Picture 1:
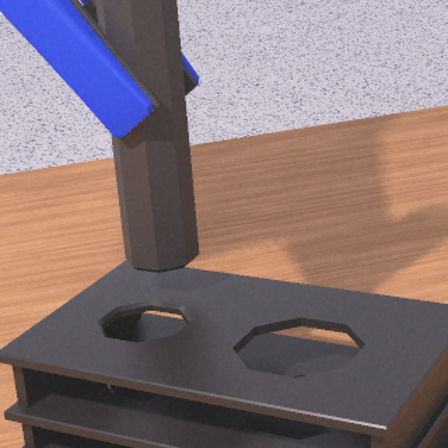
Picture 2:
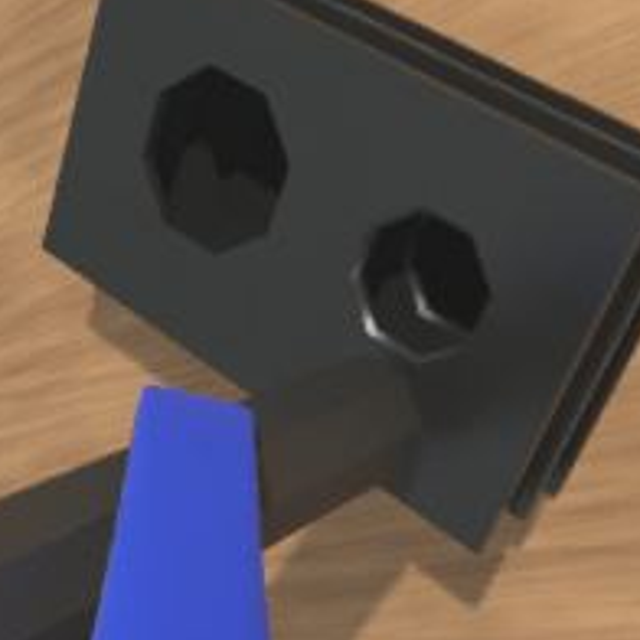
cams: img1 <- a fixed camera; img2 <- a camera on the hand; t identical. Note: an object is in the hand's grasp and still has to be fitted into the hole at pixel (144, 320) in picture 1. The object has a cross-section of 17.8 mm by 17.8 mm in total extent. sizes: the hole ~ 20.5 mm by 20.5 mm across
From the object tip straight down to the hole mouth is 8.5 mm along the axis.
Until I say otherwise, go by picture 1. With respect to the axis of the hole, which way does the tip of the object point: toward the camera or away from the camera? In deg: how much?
0.0°
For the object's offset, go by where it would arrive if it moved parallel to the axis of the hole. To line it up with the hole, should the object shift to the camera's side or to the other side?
the camera's side
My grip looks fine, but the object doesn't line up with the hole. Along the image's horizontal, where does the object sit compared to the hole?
To the right of it.
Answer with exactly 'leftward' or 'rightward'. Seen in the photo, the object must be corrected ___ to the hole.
leftward
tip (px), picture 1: (162, 260)
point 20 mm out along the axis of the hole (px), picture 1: (136, 246)
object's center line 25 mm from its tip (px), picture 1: (153, 167)
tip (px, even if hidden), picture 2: (369, 414)
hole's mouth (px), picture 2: (418, 285)
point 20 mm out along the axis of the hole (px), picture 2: (344, 311)
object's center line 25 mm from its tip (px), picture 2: (269, 463)
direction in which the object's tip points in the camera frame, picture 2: [0.60, -0.22, 0.77]
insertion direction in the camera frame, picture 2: [0.60, -0.22, 0.77]
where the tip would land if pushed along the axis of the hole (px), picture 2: (399, 400)
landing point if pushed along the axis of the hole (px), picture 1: (165, 289)
